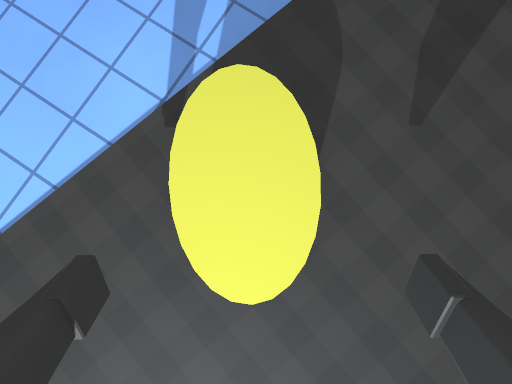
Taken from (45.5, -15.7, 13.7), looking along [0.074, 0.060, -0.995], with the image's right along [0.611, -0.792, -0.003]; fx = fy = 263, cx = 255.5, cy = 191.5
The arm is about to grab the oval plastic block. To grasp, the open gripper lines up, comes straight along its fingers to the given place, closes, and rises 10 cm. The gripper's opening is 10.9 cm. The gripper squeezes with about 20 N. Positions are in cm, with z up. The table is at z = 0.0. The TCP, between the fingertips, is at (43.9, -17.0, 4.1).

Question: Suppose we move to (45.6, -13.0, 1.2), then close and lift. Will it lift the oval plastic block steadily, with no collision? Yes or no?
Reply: Yes
